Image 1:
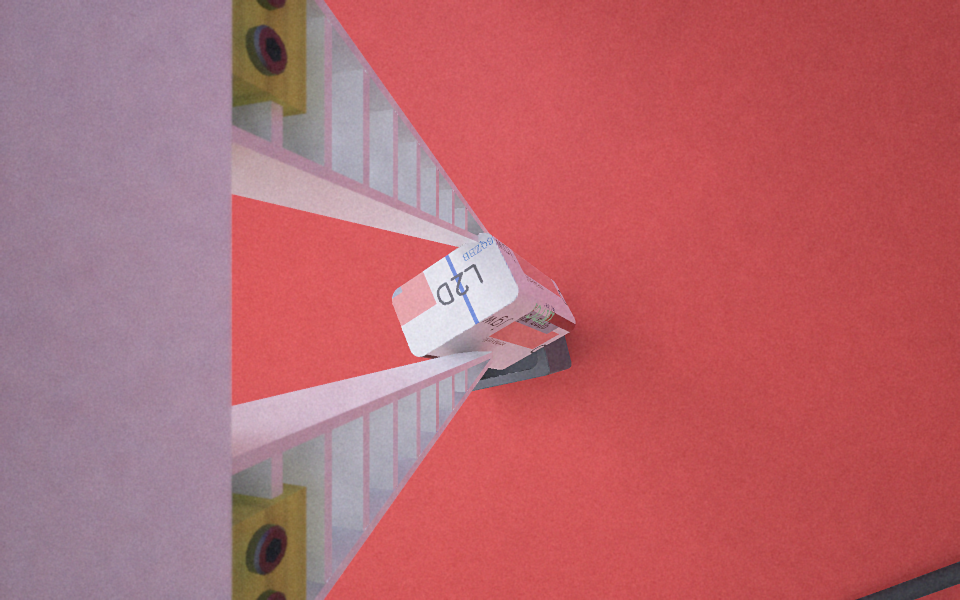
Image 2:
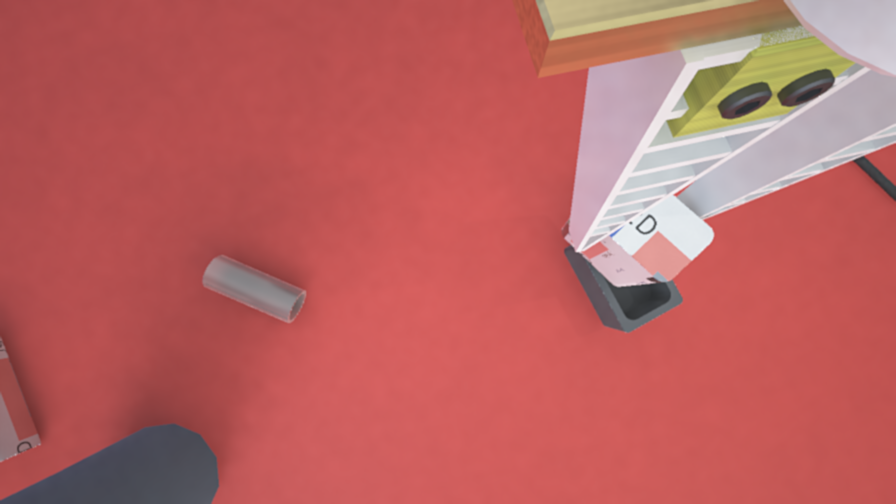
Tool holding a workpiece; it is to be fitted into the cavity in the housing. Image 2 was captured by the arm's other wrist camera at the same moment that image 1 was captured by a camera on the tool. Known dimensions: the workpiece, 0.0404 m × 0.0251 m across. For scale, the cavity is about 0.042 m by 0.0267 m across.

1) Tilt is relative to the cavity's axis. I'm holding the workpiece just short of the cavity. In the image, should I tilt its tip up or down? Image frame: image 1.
Up
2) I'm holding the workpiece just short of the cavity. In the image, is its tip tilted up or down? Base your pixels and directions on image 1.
Down
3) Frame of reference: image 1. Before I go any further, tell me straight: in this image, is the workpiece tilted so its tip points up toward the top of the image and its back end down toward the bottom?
No
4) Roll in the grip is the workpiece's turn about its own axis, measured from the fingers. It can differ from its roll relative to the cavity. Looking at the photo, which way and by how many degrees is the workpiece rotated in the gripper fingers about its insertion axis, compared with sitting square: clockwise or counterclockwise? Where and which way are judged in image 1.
counterclockwise, 31°
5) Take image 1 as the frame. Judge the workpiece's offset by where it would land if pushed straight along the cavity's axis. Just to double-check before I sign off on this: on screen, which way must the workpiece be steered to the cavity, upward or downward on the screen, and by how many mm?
Downward, 8.2 mm
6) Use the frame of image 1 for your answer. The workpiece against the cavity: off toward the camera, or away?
toward the camera
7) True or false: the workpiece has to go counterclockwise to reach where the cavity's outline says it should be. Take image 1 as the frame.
False.
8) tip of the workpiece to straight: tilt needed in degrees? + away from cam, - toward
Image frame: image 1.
-6°
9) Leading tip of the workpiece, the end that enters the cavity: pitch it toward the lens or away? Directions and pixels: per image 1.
Toward the lens
